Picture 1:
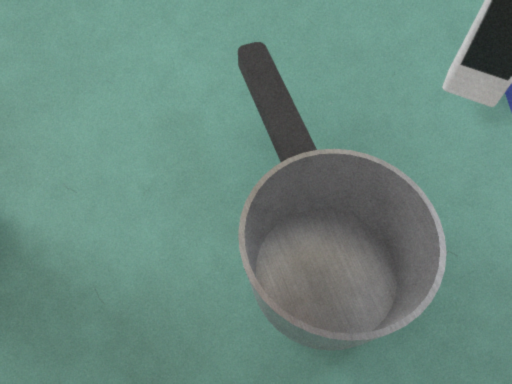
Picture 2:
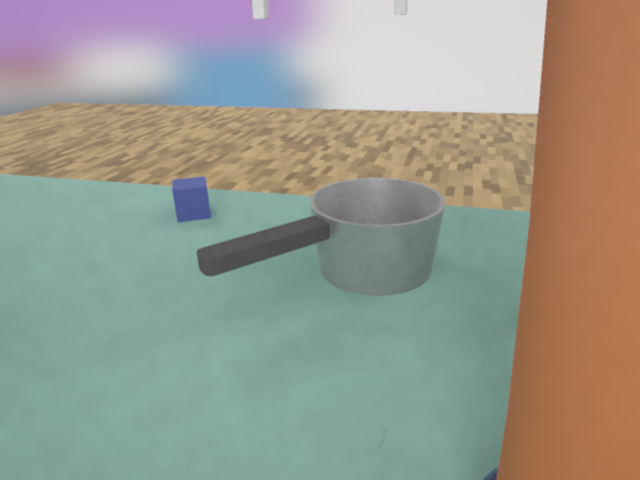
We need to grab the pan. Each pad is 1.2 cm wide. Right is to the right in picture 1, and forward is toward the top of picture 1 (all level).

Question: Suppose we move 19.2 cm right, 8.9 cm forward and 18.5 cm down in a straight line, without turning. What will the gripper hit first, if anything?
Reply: Nothing
